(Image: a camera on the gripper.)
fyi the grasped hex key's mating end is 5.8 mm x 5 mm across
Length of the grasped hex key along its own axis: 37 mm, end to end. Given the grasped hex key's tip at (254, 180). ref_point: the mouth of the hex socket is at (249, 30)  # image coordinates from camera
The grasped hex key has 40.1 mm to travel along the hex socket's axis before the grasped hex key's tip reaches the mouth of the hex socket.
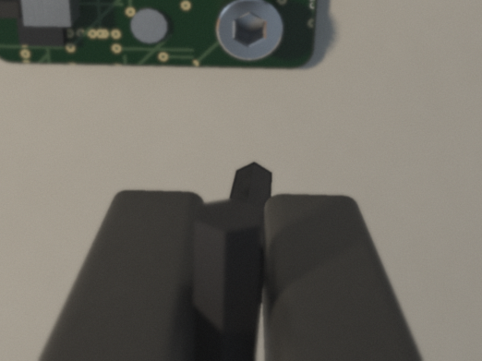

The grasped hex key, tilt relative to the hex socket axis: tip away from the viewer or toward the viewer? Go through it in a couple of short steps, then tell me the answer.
If it were straight, the grasped hex key would be seen about 34° from end-on
It's seen about 24° from end-on
Its tail end leans 34 - 24 = 10° toward the viewer, so its tip points away from the viewer
So: away
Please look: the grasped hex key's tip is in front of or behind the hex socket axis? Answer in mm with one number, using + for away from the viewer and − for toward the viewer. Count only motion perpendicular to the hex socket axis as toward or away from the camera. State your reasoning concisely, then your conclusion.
Tip at (254, 180), hex socket at (249, 30)
Gap along the axis ≈ 40.1 mm
Pushed straight in, it lands at (250, 65)
Its miss has a component of 35.5 px away from the viewer
Scale that way ≈ 4.69 px/mm
Offset = 35.5 / 4.69 = 7.6 mm
So: 7.6
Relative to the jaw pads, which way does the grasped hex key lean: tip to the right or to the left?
right
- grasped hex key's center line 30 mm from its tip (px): (230, 318)
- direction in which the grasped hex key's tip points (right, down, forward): [0.12, -0.16, 0.98]
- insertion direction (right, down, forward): [0.03, -0.34, 0.94]
